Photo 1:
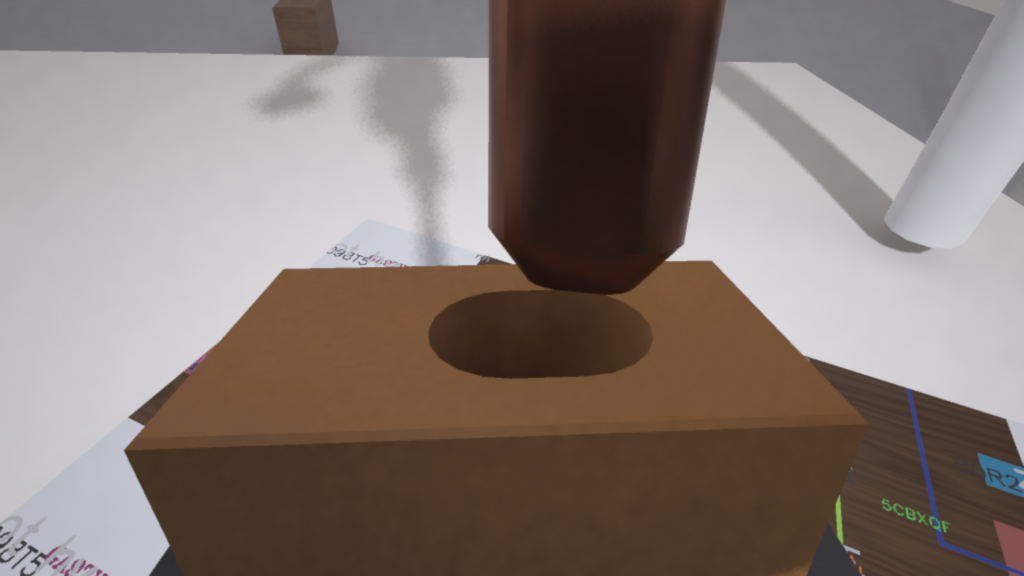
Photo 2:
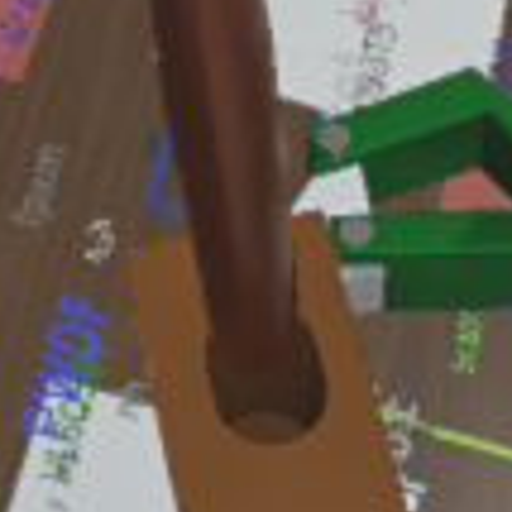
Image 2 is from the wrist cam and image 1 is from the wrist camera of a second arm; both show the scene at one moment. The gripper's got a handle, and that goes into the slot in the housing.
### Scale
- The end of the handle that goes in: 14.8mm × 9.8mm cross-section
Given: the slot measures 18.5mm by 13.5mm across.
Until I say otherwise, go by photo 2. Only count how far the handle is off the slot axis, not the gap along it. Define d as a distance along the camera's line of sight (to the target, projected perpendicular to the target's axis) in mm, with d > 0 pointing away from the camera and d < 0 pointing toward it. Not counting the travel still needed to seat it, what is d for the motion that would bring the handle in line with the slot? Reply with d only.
-3.1
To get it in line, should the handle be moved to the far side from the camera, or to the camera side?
To the camera side, 3.1 mm.
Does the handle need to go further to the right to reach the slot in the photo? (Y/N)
Y
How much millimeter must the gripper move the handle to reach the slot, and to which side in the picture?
0.8 mm to the right
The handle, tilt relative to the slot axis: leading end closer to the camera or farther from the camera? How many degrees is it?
Closer, 1 degree
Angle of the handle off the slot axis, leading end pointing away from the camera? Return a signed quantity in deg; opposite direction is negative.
-1
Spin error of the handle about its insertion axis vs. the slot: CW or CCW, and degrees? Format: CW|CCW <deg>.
CW 14
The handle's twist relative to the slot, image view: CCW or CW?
CW
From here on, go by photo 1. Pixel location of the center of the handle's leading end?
(580, 276)
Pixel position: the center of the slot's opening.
(540, 327)
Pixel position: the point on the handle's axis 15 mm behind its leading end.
(597, 72)
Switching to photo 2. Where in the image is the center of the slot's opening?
(265, 372)
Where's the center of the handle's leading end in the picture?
(257, 332)
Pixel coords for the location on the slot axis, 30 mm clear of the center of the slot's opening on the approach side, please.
(261, 254)
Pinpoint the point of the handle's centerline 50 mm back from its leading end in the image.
(221, 89)
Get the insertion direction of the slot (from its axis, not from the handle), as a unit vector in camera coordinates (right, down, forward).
[0.00, 0.42, 0.91]
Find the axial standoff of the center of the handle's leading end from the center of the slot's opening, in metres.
0.0045 m
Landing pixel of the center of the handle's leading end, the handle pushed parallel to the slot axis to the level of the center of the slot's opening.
(258, 349)
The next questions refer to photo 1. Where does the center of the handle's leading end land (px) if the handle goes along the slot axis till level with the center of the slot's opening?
(577, 325)
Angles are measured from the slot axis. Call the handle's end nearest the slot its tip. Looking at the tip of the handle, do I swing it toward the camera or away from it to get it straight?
Away
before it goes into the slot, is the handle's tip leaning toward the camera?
yes
